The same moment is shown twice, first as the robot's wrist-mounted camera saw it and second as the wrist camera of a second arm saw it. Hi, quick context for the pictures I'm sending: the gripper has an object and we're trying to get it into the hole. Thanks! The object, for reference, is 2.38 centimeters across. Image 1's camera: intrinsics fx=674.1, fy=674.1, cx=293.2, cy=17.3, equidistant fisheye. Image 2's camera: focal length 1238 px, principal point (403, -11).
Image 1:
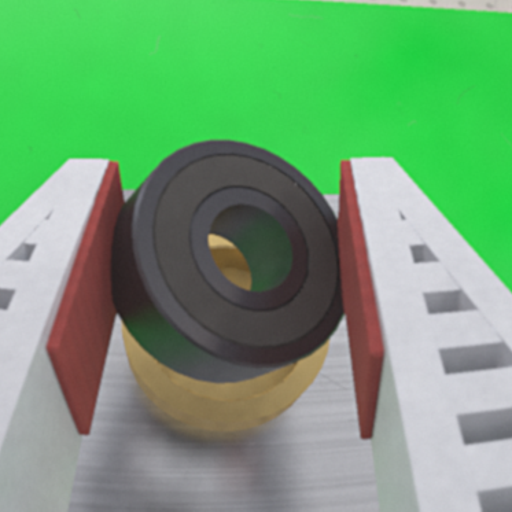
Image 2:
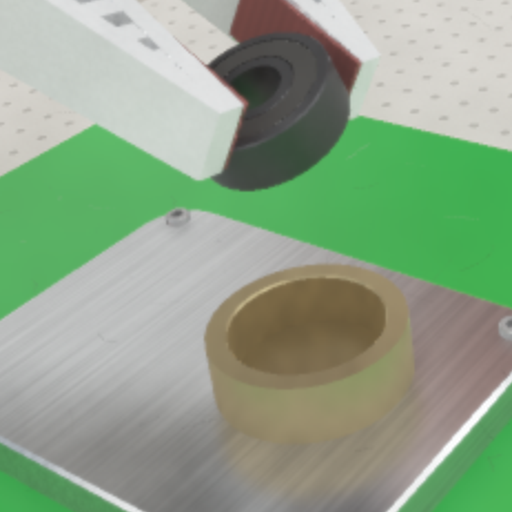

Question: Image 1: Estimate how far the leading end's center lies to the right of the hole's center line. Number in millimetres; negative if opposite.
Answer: -2.9

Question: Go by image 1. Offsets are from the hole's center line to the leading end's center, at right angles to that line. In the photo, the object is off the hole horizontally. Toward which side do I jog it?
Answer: The right side

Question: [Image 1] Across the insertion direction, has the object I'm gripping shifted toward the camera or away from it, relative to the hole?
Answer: It has shifted toward the camera.

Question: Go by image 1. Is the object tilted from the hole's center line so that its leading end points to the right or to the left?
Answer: Left

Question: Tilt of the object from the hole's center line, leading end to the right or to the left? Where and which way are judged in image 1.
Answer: Left
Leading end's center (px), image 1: (213, 273)
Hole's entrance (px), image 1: (227, 320)
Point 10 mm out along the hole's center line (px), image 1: (232, 298)
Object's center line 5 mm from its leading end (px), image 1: (234, 258)
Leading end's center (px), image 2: (275, 128)
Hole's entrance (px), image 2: (306, 321)
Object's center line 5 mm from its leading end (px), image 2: (262, 104)
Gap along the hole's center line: 29.9 mm
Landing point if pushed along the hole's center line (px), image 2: (302, 300)
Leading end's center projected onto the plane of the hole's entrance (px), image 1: (200, 347)

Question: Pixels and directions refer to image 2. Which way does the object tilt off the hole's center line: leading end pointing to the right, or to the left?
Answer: Right
